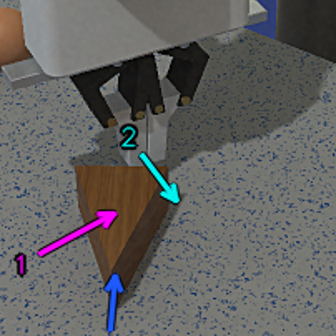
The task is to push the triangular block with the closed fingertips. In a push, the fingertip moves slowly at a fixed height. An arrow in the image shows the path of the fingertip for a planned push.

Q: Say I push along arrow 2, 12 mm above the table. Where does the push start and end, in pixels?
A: From (142, 155) to (176, 200)

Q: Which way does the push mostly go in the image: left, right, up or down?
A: down

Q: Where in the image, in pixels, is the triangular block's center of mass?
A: (119, 219)

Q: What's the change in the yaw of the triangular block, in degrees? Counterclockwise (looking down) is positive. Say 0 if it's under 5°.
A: -31
